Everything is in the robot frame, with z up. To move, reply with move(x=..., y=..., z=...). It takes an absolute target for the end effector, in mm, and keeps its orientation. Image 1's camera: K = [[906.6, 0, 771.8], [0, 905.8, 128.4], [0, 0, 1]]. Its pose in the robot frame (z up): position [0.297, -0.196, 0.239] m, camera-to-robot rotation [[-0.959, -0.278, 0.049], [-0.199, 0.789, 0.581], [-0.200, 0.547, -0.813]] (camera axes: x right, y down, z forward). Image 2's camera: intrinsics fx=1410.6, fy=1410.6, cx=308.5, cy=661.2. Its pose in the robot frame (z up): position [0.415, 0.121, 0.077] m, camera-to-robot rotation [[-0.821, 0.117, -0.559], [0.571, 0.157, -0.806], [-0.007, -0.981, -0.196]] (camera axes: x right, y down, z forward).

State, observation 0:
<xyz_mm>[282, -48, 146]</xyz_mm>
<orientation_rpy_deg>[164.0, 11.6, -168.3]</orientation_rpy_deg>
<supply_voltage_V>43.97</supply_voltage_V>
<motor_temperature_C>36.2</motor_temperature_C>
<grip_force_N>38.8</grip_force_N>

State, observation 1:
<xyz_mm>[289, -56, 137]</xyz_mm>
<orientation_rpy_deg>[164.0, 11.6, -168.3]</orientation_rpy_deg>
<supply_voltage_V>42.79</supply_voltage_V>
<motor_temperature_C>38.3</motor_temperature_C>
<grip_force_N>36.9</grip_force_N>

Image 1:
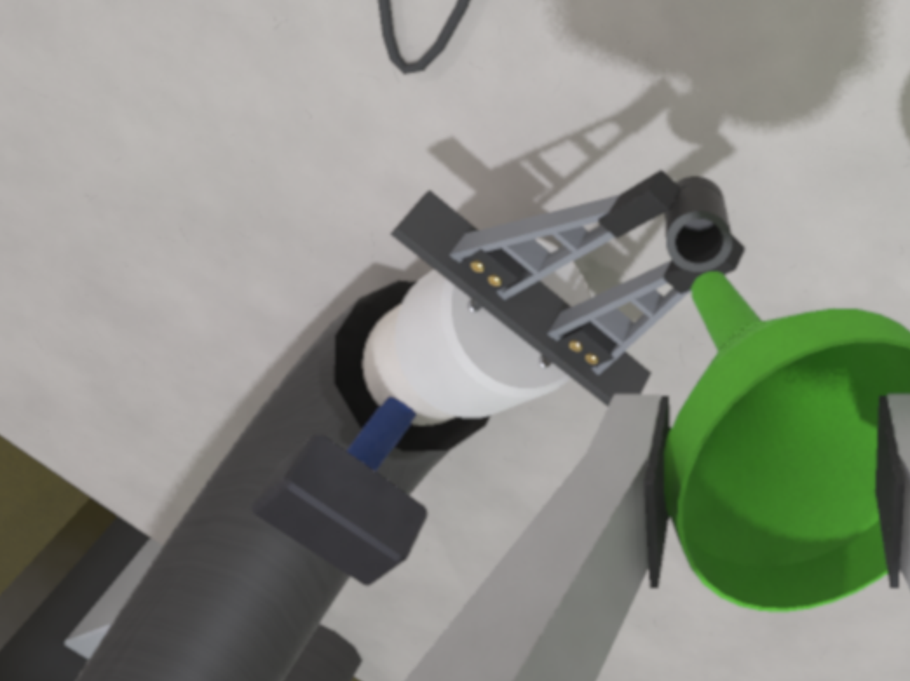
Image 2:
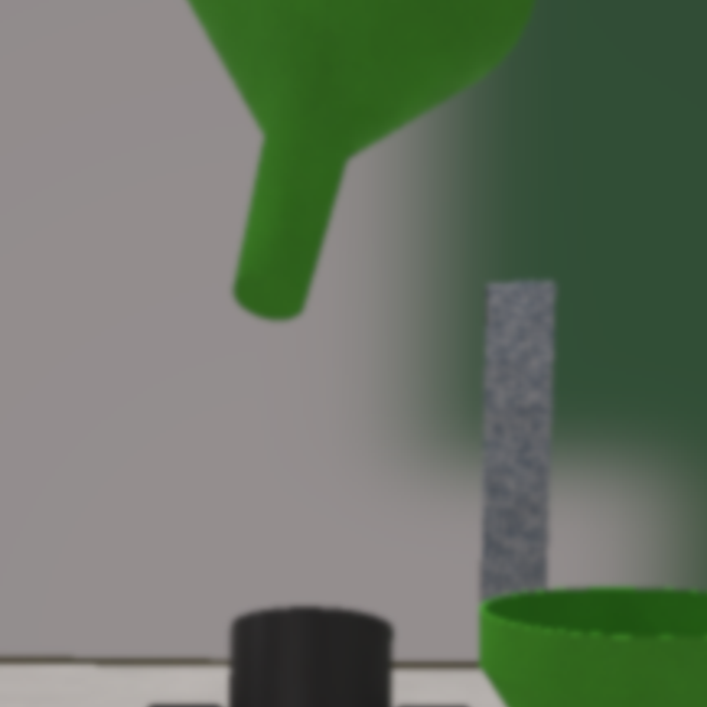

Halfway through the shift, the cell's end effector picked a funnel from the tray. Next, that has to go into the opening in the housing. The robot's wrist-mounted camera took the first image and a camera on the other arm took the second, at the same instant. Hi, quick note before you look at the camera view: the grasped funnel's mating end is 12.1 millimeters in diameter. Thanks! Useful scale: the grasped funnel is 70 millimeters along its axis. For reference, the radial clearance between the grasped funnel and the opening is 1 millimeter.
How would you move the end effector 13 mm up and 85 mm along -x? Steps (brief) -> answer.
Now at [289, -56, 137]
Move by [-85, 0, 13]
x: 289 - 85 = 204
y: -56 + 0 = -56
z: 137 + 13 = 150
=> move(x=204, y=-56, z=150)
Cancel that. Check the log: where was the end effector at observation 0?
[282, -48, 146]
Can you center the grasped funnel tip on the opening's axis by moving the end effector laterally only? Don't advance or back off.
move(x=287, y=-47, z=140)
